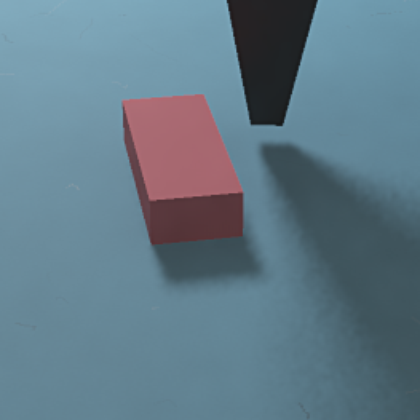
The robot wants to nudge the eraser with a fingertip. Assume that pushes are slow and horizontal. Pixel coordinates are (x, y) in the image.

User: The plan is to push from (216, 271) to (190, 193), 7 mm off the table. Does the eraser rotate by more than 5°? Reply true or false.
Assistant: false
